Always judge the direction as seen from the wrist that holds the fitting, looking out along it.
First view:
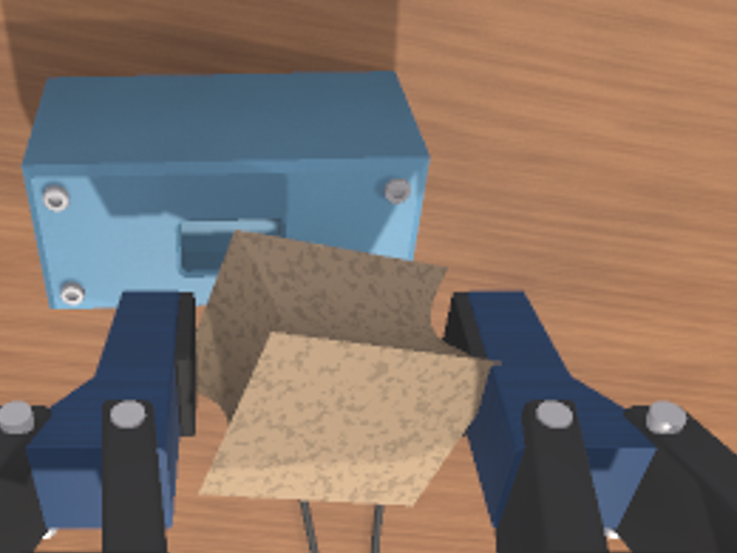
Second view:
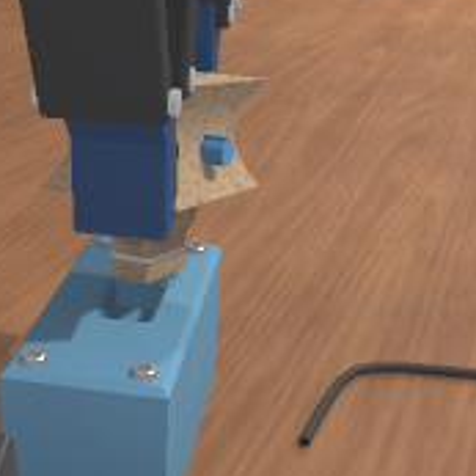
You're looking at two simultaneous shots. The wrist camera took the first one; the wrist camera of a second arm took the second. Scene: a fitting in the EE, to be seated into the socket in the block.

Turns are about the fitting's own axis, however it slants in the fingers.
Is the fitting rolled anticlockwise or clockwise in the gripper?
Clockwise

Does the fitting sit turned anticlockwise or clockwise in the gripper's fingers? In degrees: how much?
Clockwise, 19°
